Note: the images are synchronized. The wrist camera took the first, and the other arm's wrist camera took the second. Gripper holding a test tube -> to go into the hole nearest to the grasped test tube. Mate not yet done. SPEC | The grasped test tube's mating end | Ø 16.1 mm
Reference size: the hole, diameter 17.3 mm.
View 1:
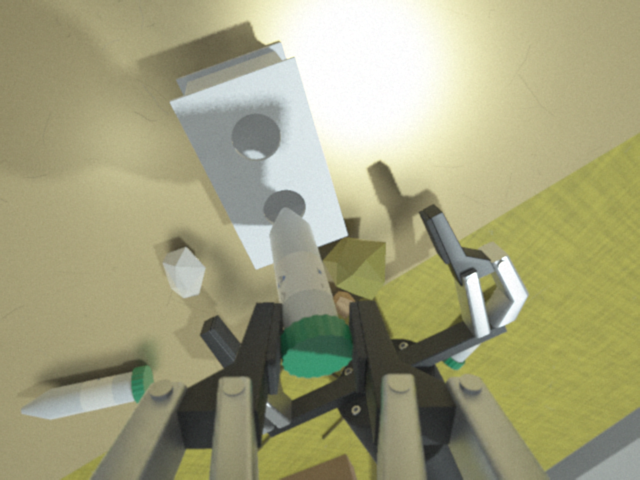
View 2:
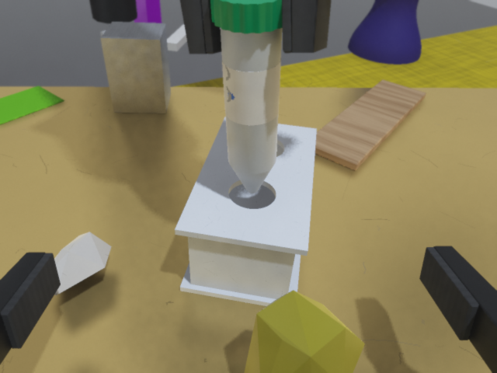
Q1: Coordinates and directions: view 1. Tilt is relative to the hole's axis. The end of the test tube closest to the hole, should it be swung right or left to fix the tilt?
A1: It should be swung left.

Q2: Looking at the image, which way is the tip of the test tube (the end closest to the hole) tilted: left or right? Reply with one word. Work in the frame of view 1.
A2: right

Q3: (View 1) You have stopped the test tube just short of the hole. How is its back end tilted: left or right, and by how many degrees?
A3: Left, 2°

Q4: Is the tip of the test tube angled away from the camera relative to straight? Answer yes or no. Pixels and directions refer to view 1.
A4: no

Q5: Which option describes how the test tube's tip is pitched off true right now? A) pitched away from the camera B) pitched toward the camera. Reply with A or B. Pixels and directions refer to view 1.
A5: B

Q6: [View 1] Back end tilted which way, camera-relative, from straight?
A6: Away from the camera.
